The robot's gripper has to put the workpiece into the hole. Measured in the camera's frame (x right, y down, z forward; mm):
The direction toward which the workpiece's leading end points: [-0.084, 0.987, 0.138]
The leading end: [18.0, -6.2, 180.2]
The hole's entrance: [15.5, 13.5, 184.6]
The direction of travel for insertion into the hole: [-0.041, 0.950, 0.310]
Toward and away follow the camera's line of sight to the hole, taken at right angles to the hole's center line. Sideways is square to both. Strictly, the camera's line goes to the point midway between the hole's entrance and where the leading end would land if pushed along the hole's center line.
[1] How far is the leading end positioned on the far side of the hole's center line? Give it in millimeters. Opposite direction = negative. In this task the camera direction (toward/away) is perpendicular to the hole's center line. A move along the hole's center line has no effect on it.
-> 2

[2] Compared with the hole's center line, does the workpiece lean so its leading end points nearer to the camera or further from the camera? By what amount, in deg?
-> nearer, 10 degrees

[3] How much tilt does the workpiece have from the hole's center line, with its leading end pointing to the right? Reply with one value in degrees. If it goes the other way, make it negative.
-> -1

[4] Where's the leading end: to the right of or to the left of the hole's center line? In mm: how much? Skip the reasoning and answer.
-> right, 2 mm
